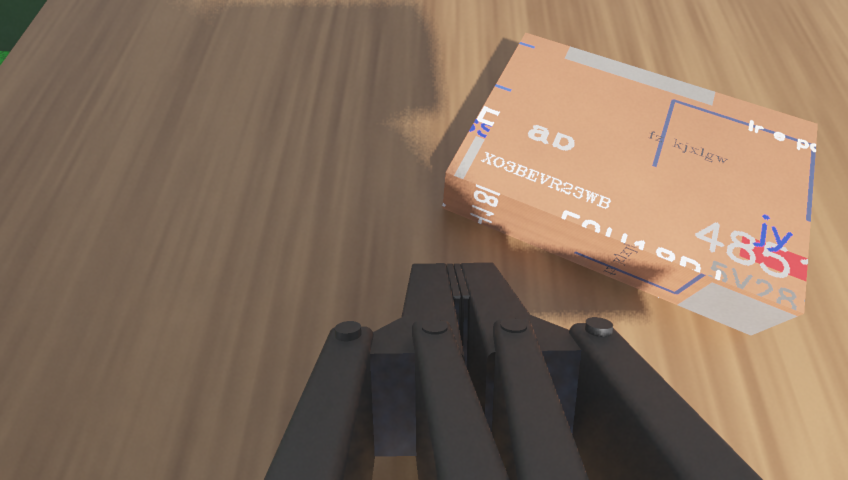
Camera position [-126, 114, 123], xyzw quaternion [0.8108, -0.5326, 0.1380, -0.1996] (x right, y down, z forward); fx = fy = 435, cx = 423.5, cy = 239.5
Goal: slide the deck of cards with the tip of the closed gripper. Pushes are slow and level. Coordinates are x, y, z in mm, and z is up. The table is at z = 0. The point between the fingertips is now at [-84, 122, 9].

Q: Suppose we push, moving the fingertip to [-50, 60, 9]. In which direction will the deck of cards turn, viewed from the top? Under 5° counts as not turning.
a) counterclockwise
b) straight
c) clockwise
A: a

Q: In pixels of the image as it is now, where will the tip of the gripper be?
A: [700, 278]

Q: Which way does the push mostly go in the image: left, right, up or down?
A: right

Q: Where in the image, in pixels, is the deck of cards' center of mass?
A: [625, 167]

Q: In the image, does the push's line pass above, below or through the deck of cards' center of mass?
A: Below it
